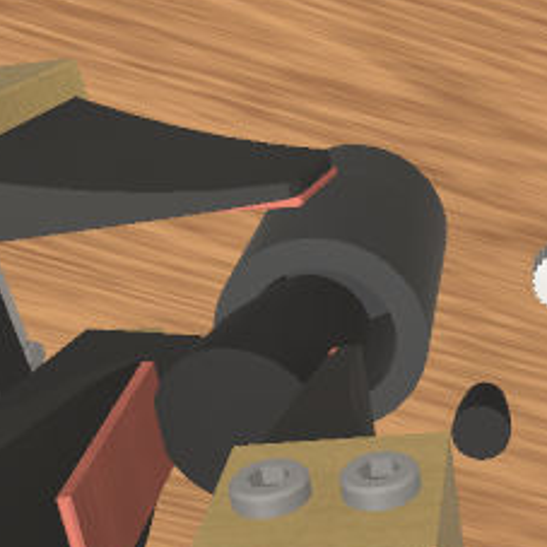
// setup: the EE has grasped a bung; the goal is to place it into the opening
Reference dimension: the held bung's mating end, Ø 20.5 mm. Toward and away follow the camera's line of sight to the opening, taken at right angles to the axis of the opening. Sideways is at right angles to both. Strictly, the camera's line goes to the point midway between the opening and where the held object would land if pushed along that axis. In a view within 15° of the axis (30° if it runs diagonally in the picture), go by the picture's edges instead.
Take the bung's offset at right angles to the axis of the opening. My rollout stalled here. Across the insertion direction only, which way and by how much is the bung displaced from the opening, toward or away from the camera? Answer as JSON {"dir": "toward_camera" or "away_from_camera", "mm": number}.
{"dir": "toward_camera", "mm": 2.2}
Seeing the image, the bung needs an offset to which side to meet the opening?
The right
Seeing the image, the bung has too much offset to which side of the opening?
The left
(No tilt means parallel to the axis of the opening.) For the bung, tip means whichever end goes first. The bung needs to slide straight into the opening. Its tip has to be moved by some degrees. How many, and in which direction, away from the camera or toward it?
4 degrees, away from the camera.
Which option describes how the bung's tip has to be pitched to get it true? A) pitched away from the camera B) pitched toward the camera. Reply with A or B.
A
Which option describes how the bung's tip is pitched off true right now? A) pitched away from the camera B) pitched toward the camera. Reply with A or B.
B
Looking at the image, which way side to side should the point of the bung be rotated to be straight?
Left
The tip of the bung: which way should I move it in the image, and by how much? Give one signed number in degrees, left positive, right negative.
8°
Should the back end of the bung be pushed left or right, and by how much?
Right, 8°
